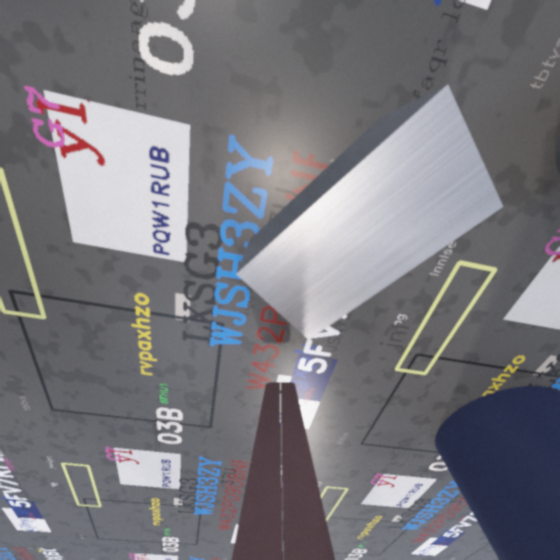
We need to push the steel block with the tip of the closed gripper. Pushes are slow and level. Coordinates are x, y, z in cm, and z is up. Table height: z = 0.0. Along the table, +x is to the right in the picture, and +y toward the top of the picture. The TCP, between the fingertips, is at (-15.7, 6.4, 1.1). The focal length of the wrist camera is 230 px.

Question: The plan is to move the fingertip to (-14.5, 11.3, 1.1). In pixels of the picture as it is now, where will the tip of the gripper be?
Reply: (314, 284)

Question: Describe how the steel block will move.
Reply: It slides along with almost no turn.

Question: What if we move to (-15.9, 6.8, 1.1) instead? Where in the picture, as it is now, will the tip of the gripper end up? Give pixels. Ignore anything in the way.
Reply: (274, 378)

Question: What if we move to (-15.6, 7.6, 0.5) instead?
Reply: (282, 354)

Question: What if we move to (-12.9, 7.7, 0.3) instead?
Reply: (340, 347)
